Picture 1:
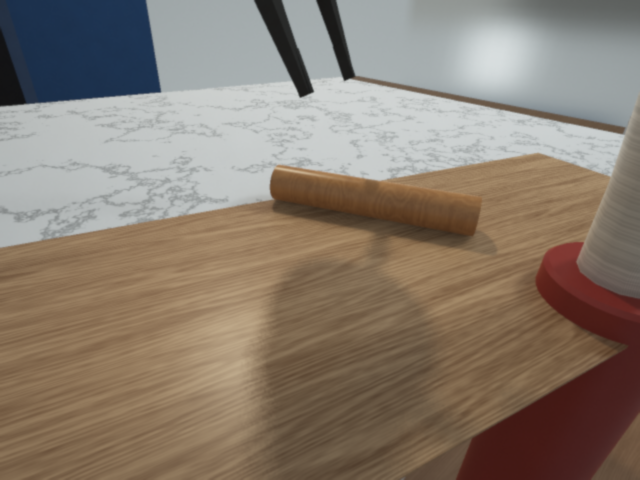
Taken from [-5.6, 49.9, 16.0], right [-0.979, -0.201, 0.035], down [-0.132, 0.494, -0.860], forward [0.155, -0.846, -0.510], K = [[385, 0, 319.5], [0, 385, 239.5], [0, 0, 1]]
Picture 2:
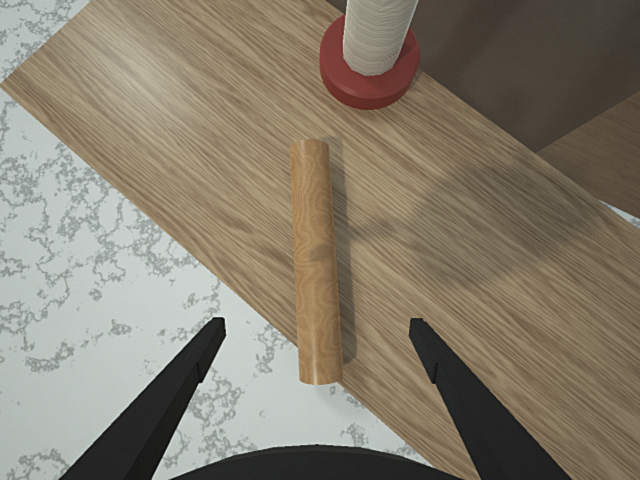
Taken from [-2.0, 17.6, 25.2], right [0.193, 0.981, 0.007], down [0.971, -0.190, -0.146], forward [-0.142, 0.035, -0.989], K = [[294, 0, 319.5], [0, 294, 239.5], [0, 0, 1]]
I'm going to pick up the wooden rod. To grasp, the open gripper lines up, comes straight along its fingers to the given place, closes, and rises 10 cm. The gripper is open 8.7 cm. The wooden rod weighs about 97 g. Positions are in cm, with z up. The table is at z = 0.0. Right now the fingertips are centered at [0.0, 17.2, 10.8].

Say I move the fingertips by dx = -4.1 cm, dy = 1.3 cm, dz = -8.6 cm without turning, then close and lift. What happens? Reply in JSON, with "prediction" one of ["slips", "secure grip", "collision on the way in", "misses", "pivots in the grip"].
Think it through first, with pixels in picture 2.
Open fingertips: [268, 253] and [379, 254]
Their height above the table: 2.2 cm
Way in: clear.
The fingers overlap it by 1.5 cm from their tips.
Width at the pads: 3.2 cm
Once gripped, the pads press on it about 10° from head-on.
Weight: about 97 g
Center of mass: [315, 256]
The pads can hold that.
Answer: {"prediction": "secure grip"}

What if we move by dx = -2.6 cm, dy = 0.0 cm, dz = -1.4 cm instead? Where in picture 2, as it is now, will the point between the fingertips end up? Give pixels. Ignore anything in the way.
[308, 273]

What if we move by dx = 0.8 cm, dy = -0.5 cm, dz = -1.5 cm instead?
[311, 341]

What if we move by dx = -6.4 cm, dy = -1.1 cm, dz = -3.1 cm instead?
[279, 216]

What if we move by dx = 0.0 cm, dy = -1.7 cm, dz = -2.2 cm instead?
[287, 327]

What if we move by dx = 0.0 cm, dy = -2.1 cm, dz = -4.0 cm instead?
[283, 324]

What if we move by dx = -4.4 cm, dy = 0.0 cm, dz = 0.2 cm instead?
[300, 236]

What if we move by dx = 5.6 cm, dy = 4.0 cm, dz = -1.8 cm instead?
[415, 417]

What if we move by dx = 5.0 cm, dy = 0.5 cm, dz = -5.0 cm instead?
[340, 395]
